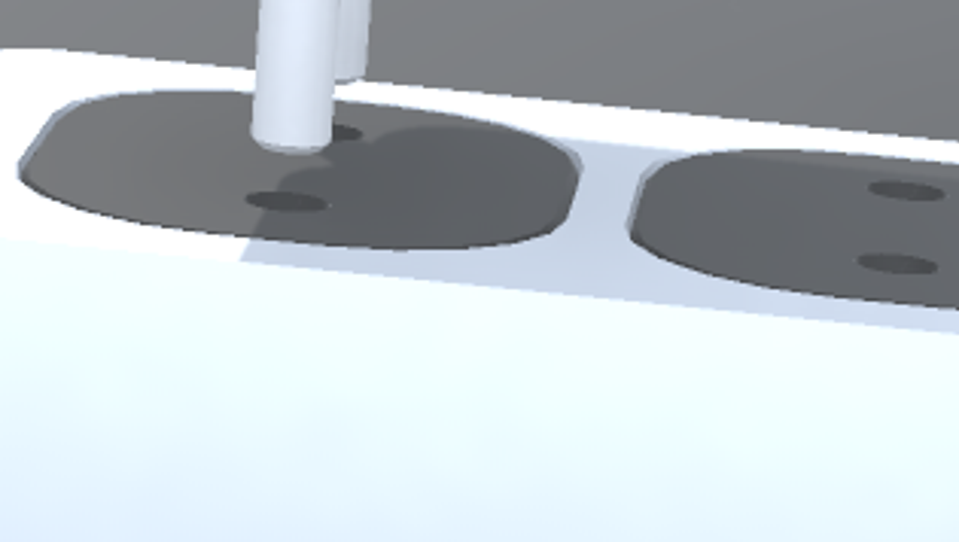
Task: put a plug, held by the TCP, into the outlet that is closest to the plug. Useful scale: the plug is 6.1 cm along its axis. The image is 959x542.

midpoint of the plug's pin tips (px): (309, 112)
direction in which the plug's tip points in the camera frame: [-0.10, 0.95, 0.30]
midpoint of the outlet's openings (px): (305, 165)
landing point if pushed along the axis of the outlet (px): (305, 166)
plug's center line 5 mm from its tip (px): (315, 25)
